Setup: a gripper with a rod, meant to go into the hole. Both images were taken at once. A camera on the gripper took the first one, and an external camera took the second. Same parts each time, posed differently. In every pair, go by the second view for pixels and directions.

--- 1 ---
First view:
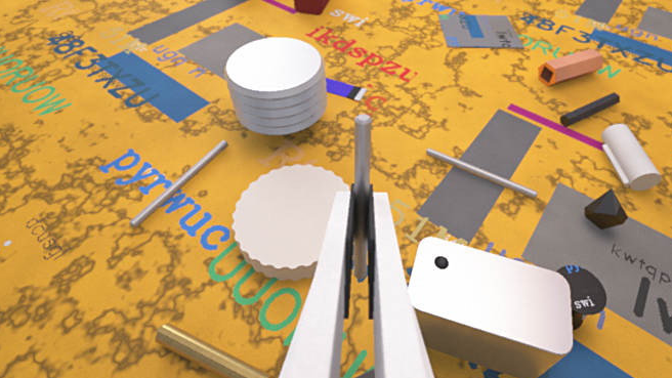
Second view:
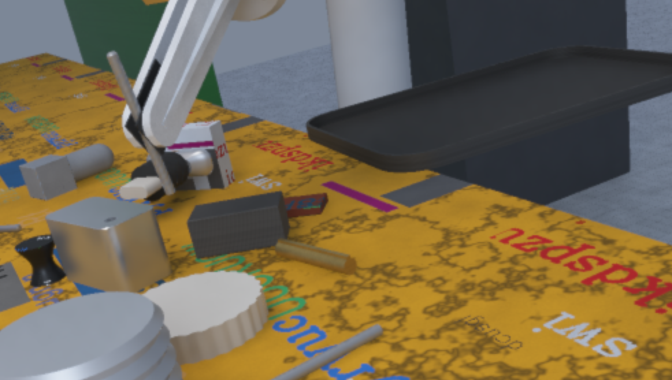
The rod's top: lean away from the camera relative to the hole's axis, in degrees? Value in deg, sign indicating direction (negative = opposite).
-8
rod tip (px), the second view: (171, 193)
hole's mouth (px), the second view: (110, 219)
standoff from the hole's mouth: 9 mm

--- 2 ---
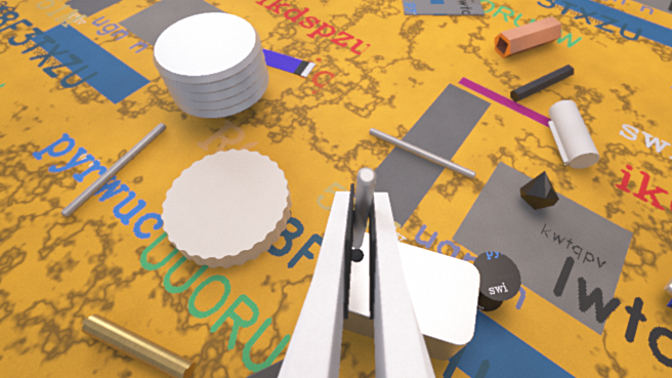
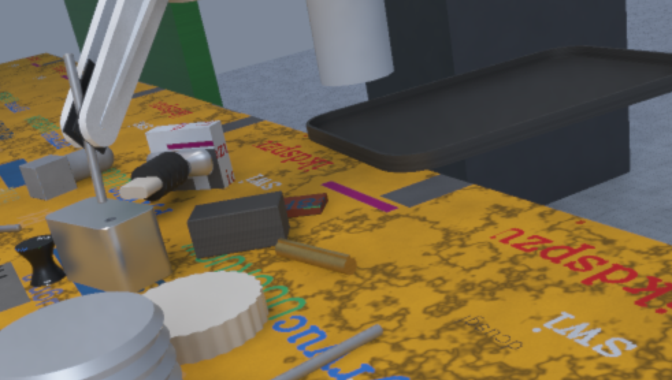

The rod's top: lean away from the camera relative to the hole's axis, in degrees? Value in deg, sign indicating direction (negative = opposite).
8
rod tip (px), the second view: (102, 203)
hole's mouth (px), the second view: (110, 219)
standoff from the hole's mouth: 9 mm

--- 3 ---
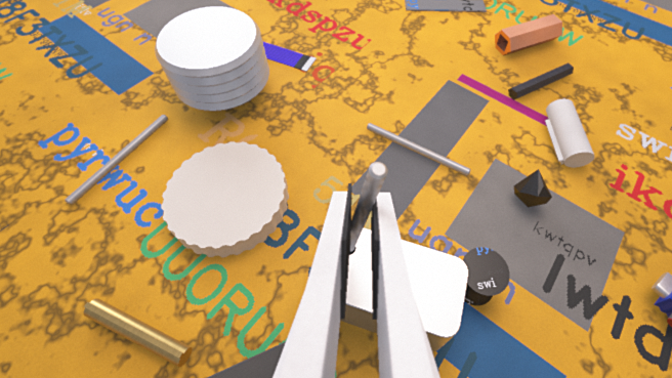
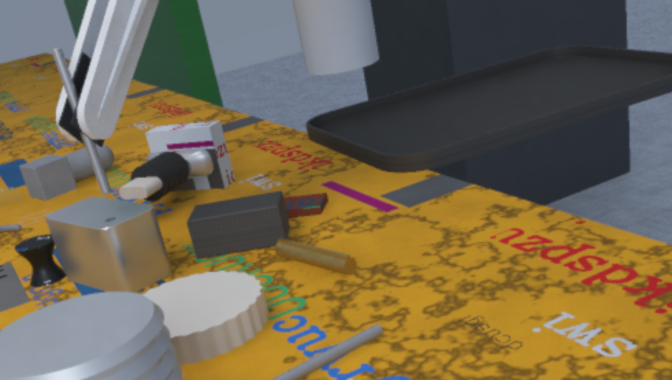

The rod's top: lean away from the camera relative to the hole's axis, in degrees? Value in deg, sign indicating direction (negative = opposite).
9
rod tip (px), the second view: (107, 193)
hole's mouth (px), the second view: (110, 219)
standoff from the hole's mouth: 11 mm

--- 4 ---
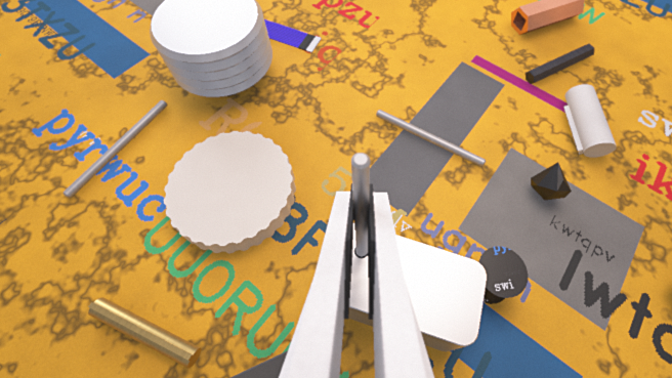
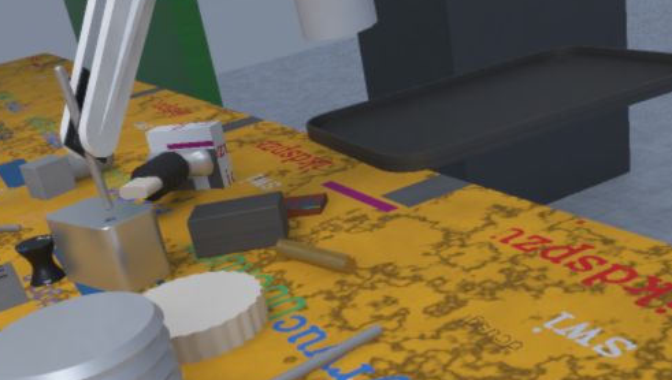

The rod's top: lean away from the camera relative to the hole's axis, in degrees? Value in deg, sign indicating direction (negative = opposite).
-3
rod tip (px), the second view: (109, 208)
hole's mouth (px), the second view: (110, 219)
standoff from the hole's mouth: 5 mm
